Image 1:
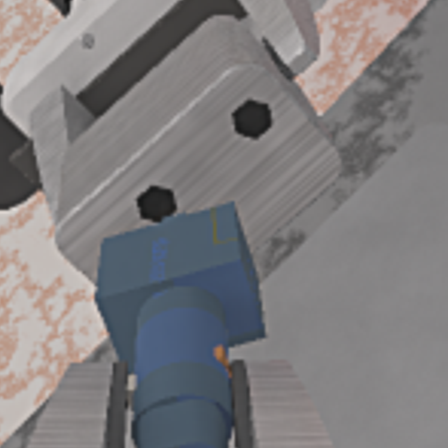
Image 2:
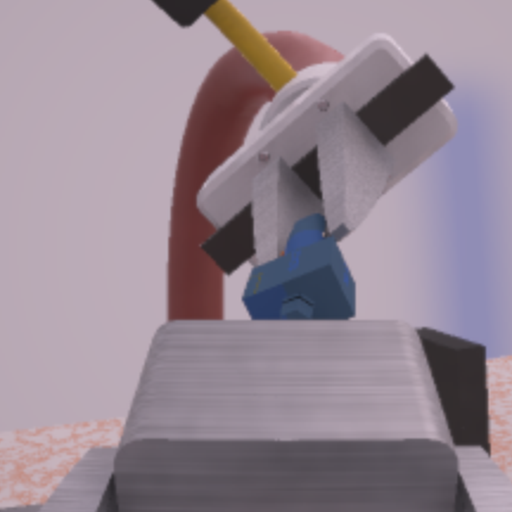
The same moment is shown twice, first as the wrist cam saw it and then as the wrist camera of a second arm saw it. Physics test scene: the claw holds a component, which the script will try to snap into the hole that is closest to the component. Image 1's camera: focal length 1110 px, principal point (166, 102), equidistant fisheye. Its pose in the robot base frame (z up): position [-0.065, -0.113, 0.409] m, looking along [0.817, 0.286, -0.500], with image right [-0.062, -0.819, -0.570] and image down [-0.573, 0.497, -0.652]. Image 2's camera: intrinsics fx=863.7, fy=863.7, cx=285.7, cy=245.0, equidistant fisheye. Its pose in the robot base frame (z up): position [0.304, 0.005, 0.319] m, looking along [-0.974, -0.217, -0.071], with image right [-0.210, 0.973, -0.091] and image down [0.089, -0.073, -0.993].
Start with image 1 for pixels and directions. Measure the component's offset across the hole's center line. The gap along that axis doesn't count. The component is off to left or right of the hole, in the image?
Right

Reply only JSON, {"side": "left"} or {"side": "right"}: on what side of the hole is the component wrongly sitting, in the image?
{"side": "right"}

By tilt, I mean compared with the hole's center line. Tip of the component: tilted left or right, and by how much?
Right by 4°

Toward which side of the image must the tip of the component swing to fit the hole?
Left

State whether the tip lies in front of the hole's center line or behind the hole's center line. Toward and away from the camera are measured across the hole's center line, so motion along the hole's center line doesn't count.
In front

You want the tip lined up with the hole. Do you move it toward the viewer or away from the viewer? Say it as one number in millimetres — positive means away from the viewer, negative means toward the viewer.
2.4

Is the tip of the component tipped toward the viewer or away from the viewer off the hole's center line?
Toward
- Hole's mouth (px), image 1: (156, 204)
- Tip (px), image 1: (180, 231)
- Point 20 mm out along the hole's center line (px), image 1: (161, 241)
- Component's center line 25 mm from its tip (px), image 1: (180, 294)
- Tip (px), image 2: (295, 325)
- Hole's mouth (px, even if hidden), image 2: (316, 365)
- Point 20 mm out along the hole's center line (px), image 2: (313, 327)
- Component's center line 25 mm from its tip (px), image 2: (301, 287)
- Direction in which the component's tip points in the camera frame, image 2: [-0.08, 0.33, -0.94]
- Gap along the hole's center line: 21.9 mm
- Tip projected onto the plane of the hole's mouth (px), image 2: (295, 366)
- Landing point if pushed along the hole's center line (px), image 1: (173, 191)
